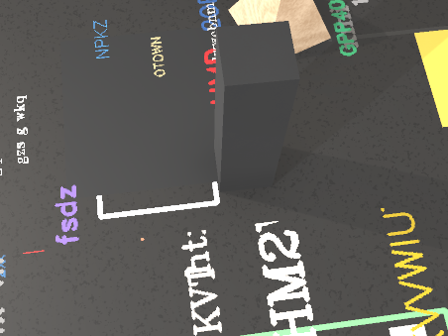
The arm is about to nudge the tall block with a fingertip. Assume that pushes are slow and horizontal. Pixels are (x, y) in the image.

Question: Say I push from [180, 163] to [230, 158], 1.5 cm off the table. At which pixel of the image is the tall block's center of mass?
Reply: [248, 120]

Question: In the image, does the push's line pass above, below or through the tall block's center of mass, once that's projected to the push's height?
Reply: Through it

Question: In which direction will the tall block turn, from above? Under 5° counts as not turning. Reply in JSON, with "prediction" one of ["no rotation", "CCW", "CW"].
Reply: {"prediction": "no rotation"}
